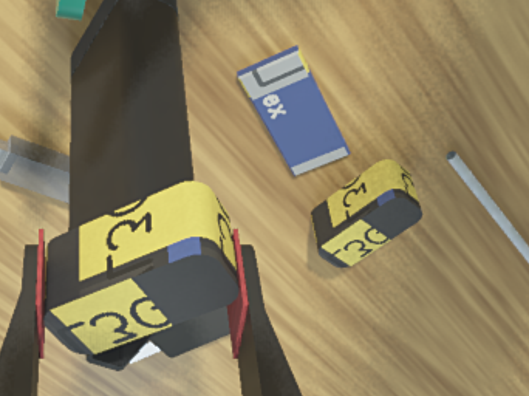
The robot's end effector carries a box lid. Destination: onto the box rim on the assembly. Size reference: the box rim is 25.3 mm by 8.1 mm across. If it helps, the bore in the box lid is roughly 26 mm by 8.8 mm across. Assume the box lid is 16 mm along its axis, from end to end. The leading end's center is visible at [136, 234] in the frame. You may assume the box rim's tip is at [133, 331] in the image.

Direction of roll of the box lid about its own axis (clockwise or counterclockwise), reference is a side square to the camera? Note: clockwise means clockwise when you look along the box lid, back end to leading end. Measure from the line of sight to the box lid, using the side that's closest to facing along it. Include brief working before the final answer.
Across its leading end, its midline runs from [58, 266] to [219, 199]
Square to the camera, that would run from [44, 238] to [228, 229]
So it's rolled about 28° counterclockwise
Final answer: counterclockwise
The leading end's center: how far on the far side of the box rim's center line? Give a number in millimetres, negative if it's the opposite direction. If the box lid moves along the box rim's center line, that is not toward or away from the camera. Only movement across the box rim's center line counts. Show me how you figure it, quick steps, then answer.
Leading end at [136, 234], box rim at [133, 331]
Gap along the axis ≈ 0.1 mm
Pushed straight on, it lands at [136, 233]
Its miss has a component of 97.5 px closer to the camera
Scale that way ≈ 3.67 px/mm
Offset = 97.5 / 3.67 = 26.6 mm
Final answer: -26.6
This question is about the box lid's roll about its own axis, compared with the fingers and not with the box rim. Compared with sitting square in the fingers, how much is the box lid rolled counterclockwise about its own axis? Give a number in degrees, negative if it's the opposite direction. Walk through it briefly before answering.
Across its leading end, its midline runs from [58, 266] to [219, 199]
Square in the fingers, that would run from [44, 234] to [228, 234]
So it's rolled about 31° counterclockwise
Final answer: 31
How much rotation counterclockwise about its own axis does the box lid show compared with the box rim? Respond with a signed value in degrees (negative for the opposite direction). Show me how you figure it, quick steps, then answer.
Across its leading end, its midline runs from [58, 266] to [219, 199]
Matched to the box rim, that would run from [94, 287] to [183, 173]
So it's rolled about 32° clockwise
Final answer: -32
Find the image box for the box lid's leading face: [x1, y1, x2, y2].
[46, 181, 228, 281]
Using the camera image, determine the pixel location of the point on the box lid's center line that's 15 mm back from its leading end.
[139, 303]
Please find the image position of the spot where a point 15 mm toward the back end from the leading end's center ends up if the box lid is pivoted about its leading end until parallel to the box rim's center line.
[139, 303]
